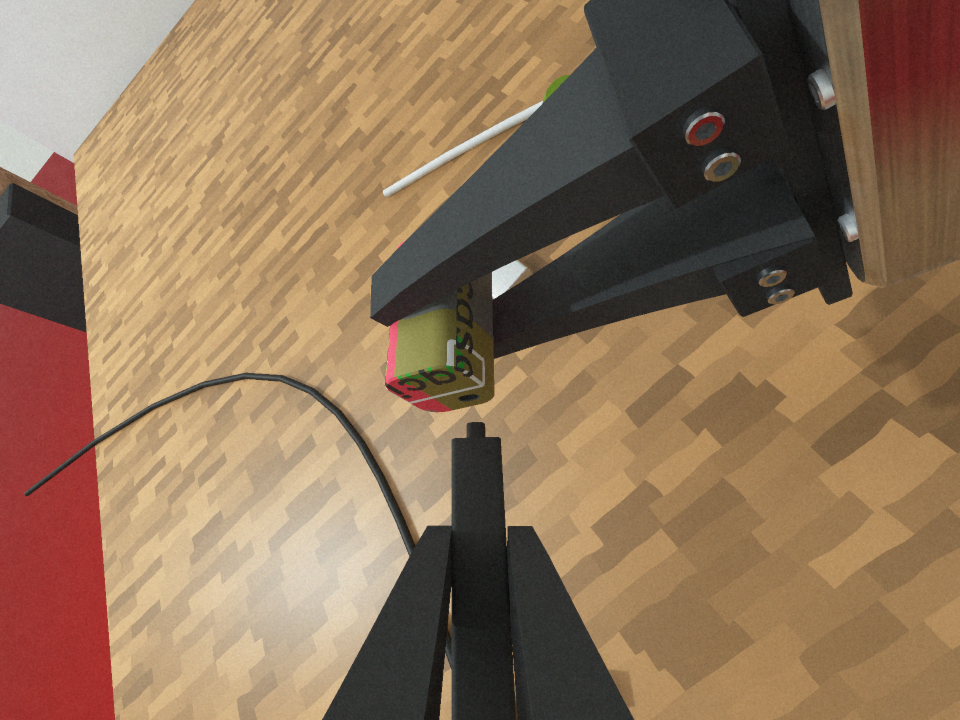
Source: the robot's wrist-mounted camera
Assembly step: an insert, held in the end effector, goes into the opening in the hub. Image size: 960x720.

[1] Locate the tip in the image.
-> (475, 424)
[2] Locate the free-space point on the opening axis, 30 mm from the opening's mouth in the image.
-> (468, 526)
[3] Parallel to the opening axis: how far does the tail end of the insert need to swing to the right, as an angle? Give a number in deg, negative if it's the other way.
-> -1
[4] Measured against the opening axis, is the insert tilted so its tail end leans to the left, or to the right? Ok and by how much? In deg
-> Right, 1°
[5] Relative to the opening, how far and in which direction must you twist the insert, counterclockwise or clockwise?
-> Twist it 29° counterclockwise.
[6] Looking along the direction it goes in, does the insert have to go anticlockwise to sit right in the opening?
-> Yes
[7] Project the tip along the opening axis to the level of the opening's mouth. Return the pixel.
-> (475, 404)
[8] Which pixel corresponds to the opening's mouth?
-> (468, 398)
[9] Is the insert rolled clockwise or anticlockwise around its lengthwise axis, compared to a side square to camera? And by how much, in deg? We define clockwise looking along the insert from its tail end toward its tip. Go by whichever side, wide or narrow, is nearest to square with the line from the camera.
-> 0°
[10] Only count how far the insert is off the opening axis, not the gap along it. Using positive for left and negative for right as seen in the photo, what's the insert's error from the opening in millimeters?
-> -1.6 mm
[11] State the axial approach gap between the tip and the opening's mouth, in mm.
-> 5.1 mm
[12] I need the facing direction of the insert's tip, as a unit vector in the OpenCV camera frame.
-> [-0.03, -0.86, 0.51]
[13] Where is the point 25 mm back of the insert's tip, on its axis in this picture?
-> (478, 528)
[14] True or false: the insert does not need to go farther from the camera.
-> True
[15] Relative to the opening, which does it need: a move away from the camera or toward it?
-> toward
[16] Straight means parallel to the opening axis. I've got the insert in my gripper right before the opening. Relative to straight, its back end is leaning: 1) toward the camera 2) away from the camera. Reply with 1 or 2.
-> 1
